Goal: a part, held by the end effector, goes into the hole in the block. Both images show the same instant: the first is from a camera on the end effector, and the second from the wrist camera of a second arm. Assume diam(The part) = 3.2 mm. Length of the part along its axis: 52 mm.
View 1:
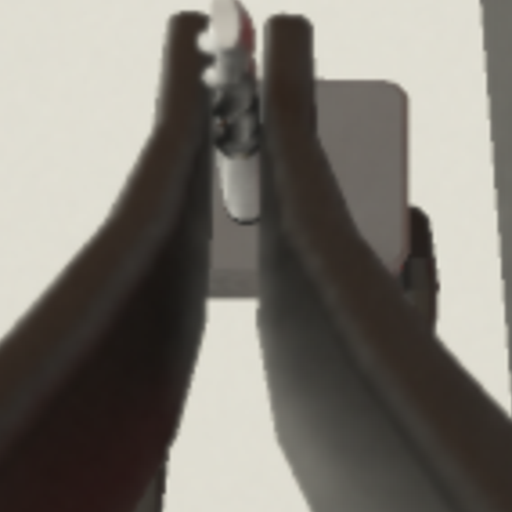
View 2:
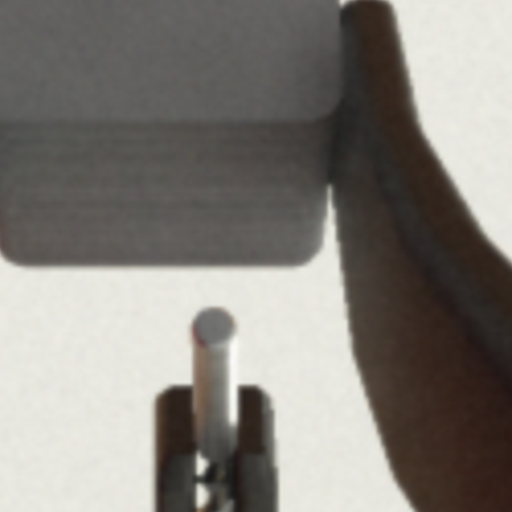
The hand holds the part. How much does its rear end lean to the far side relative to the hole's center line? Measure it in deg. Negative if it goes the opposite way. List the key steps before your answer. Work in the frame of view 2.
Leading end at (214, 326)
30 mm back along its center line: (215, 473)
If it were straight, that would be at (209, 474)
The difference has a component of 1.2 px to the far side
At about 12.12 px/mm, that's 1.2 / 12.12 = 0.1 mm
Its rear end leans asin(0.1 / 30) = 0° that way
Final answer: 0

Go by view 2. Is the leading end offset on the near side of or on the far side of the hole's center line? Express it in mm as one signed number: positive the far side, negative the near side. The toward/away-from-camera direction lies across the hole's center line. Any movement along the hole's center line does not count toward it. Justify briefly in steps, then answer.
Leading end at (214, 326), hole at (217, 193)
Gap along the axis ≈ 15.4 mm
Pushed straight in, it lands at (217, 229)
Its miss has a component of 36.9 px to the near side
Scale that way ≈ 14.5 px/mm
Offset = 36.9 / 14.5 = 2.5 mm
Final answer: -2.5
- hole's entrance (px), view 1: (247, 203)
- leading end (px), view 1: (245, 200)
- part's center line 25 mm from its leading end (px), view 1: (237, 130)
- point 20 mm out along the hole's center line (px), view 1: (245, 155)
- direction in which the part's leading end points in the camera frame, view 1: [0.00, 0.23, 0.97]
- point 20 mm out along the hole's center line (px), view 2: (213, 318)
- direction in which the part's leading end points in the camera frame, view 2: [-0.01, -0.49, -0.87]
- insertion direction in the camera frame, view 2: [0.00, -0.49, -0.87]
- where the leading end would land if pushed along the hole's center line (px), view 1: (246, 233)

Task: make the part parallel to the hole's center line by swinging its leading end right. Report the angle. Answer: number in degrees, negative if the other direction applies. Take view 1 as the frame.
-1

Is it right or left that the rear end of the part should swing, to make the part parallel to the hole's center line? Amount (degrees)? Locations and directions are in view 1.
1° right

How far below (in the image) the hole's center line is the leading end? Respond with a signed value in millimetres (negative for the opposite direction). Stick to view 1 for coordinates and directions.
+2.5
